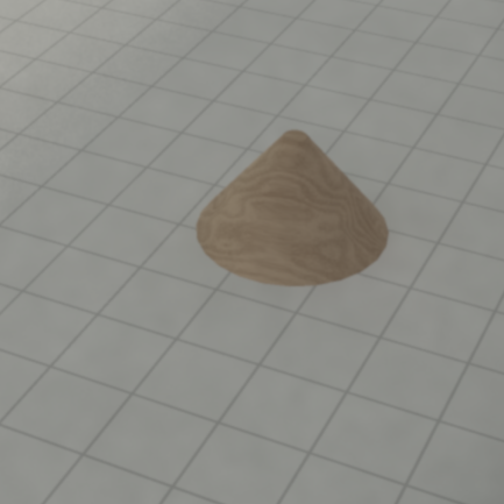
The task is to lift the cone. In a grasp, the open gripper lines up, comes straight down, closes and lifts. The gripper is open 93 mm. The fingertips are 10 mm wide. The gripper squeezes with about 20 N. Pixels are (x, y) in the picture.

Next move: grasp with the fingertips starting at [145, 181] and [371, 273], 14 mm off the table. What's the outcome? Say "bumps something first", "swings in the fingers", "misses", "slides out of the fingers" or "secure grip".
slides out of the fingers
